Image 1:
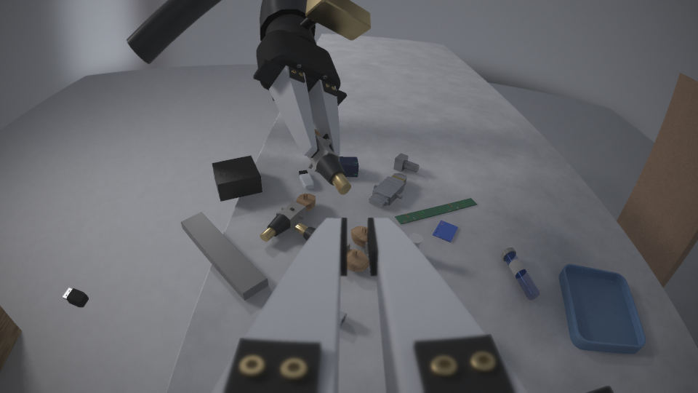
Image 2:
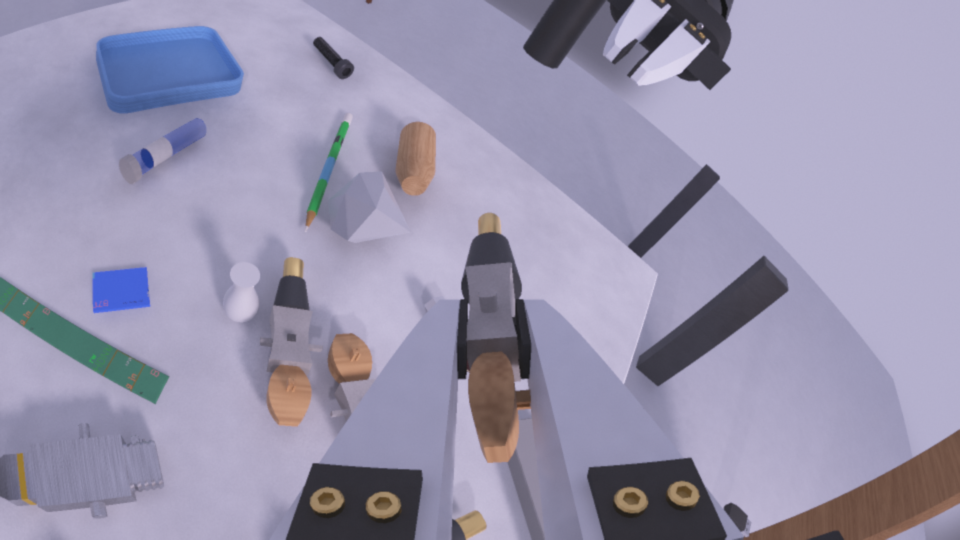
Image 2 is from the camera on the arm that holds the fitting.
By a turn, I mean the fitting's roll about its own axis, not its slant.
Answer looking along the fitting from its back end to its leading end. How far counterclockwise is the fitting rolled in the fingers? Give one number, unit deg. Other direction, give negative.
+7
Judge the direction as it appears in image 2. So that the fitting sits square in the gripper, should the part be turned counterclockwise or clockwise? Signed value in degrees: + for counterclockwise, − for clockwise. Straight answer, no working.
-7
